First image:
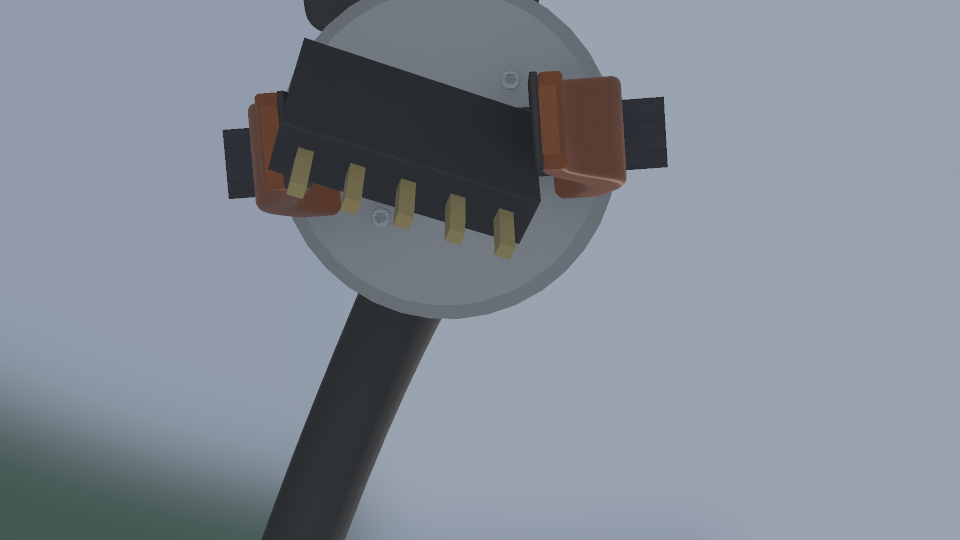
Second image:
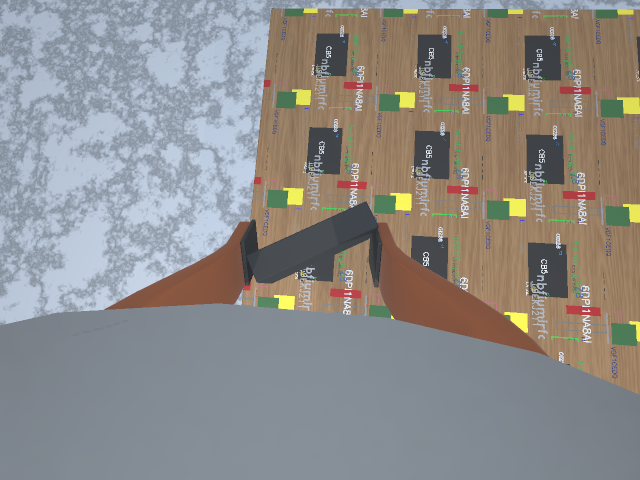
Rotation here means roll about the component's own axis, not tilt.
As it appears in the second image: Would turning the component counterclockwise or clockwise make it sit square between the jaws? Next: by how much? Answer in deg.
25° clockwise
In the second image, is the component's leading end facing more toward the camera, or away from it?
Away
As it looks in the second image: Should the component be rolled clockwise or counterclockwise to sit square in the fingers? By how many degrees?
25° clockwise
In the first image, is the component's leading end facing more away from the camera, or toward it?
Toward
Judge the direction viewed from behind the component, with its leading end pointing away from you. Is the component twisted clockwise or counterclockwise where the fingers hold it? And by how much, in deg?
25° counterclockwise
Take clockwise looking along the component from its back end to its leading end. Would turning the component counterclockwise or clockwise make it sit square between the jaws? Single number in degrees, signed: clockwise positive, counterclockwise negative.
25
